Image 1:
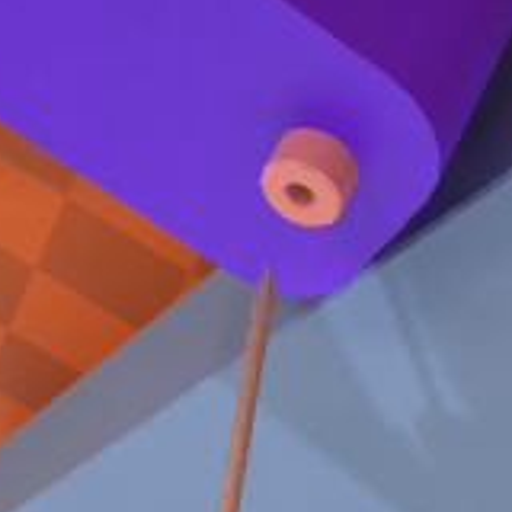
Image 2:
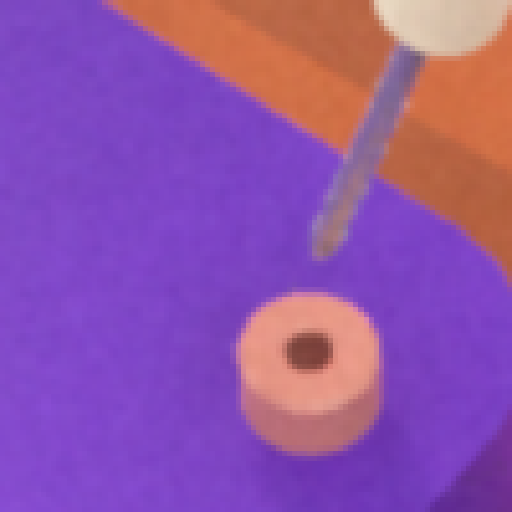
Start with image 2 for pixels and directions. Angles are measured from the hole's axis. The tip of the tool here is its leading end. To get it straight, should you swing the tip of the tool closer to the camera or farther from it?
closer
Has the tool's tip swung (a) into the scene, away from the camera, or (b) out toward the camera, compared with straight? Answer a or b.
a
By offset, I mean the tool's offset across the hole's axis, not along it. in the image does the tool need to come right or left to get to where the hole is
left
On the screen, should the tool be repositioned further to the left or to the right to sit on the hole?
It should be repositioned further to the left.
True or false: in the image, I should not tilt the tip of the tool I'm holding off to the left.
True
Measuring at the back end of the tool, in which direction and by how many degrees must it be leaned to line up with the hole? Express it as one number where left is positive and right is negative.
+10°
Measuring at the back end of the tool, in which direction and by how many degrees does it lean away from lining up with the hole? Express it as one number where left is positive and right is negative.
-10°
